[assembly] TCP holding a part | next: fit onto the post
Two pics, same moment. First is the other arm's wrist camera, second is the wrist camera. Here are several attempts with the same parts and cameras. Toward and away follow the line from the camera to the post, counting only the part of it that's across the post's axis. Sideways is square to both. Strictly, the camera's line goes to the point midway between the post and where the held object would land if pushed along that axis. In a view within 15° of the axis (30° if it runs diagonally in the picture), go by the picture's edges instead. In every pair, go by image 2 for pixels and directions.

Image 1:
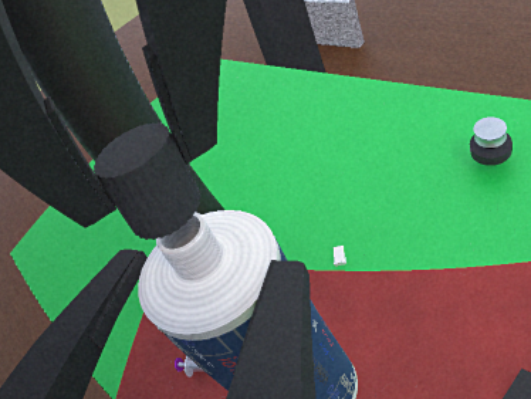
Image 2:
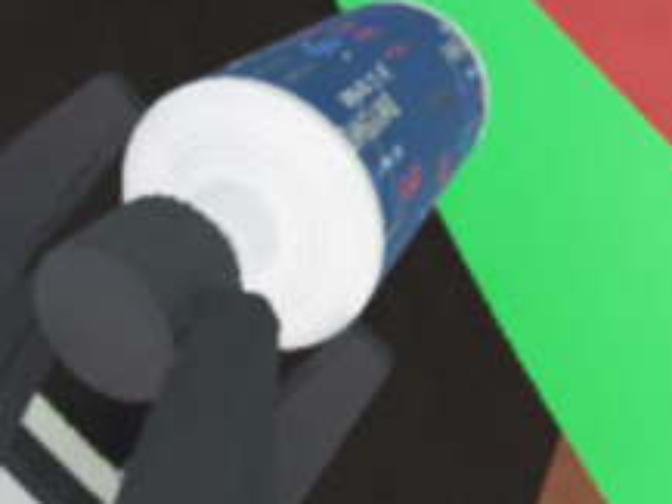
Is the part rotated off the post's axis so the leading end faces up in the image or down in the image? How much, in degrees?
0.0 degrees

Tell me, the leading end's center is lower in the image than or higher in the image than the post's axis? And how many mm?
higher, 1.4 mm

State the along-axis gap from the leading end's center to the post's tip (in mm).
7.1 mm

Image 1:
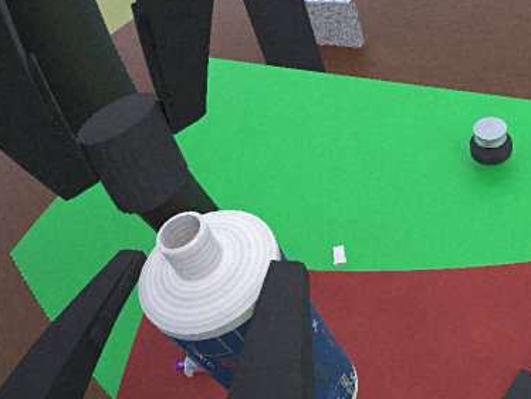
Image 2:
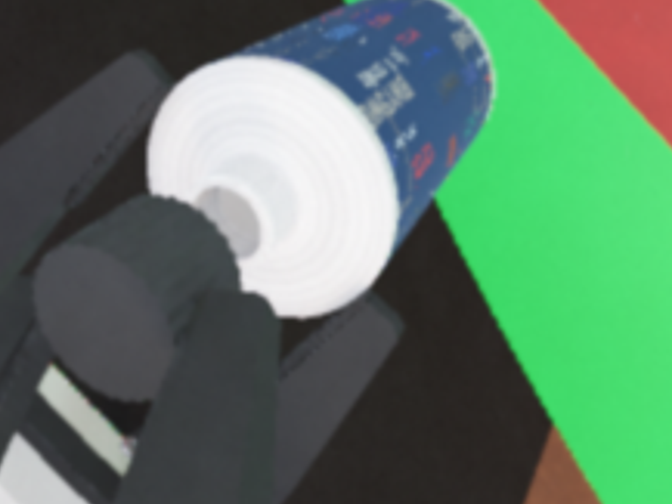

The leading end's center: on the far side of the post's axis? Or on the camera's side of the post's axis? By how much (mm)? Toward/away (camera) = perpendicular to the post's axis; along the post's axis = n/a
0.0 mm

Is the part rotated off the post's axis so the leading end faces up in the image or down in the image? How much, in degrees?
0.0 degrees

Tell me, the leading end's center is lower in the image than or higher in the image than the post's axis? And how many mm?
0.0 mm

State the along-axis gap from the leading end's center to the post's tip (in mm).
16.2 mm

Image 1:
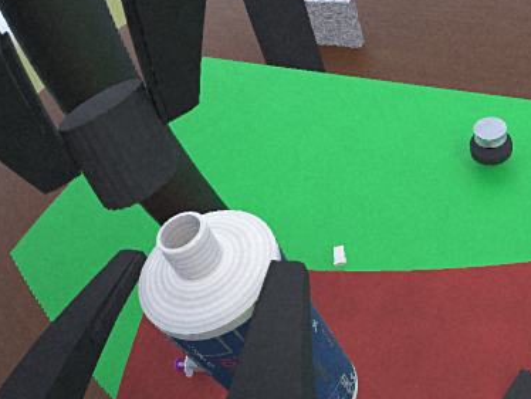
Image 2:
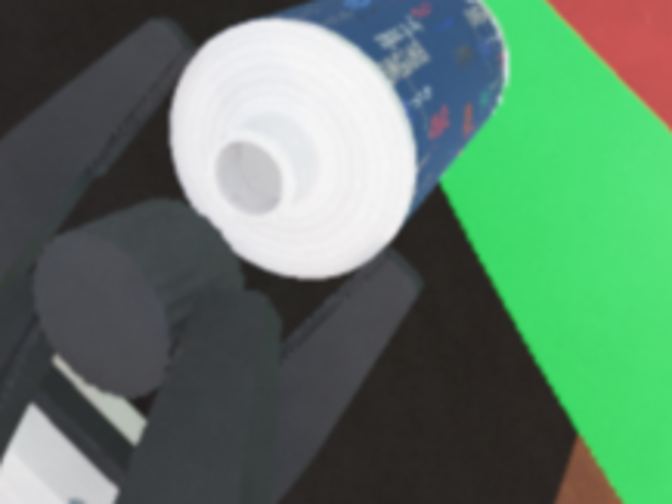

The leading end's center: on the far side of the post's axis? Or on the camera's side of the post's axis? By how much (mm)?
far side, 5.0 mm

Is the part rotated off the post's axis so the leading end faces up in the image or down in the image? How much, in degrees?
down, 5.2 degrees

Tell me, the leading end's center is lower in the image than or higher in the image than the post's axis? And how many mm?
lower, 5.2 mm

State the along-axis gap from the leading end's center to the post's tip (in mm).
22.4 mm
